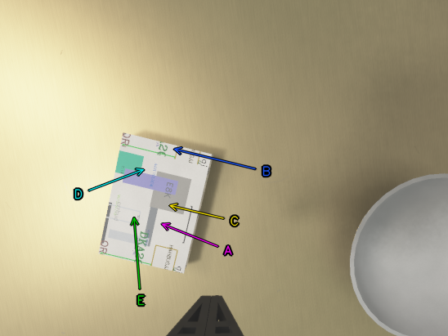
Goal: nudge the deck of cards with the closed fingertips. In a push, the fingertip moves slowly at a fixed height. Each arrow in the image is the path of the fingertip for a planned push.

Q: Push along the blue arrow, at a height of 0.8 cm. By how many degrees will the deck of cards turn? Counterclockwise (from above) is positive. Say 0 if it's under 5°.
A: 28
